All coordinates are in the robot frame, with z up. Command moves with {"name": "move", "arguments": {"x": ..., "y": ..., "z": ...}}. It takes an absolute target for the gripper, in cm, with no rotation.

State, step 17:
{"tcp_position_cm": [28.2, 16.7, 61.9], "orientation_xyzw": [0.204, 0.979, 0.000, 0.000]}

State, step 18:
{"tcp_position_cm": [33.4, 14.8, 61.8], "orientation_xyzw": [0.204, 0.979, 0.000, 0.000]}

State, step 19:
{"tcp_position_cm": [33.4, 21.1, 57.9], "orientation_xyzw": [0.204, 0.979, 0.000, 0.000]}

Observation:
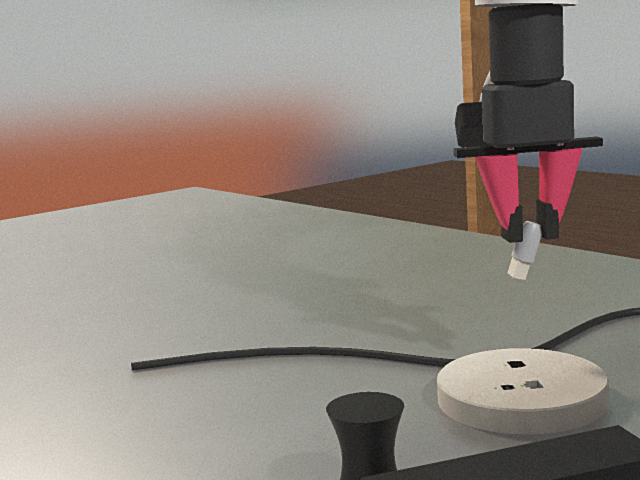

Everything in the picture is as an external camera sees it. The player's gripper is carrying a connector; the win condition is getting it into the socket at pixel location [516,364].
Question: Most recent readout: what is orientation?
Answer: [0.204, 0.979, 0.000, 0.000]
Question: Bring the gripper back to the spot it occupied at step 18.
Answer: {"name": "move", "arguments": {"x": 33.4, "y": 14.8, "z": 61.8}}
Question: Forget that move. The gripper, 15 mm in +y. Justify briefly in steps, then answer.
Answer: Now at [33.4, 21.1, 57.9]
Move by [0.0, 1.5, 0.0]
x: 33.4 + 0.0 = 33.4
y: 21.1 + 1.5 = 22.6
z: 57.9 + 0.0 = 57.9
Answer: {"name": "move", "arguments": {"x": 33.4, "y": 22.6, "z": 57.9}}
